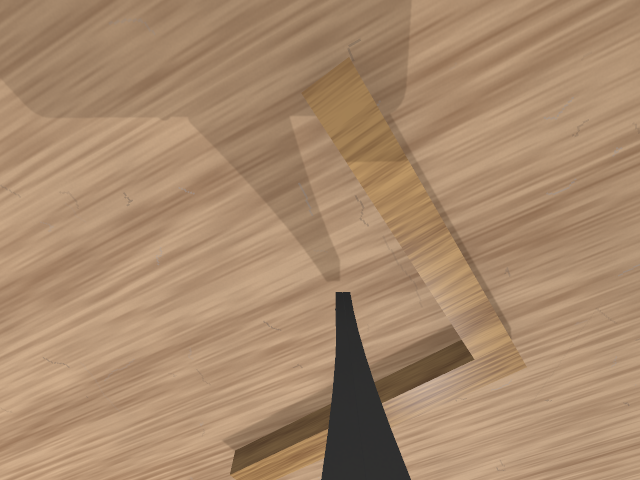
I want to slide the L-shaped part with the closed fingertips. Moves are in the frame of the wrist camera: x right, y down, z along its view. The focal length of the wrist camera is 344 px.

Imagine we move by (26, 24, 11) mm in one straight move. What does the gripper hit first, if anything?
Nothing
